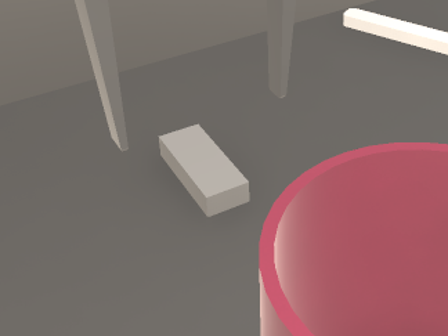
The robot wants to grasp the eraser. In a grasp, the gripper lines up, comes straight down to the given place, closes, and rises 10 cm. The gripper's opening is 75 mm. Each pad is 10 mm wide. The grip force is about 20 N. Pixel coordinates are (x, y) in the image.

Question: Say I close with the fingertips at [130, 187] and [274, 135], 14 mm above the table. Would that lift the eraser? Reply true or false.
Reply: false
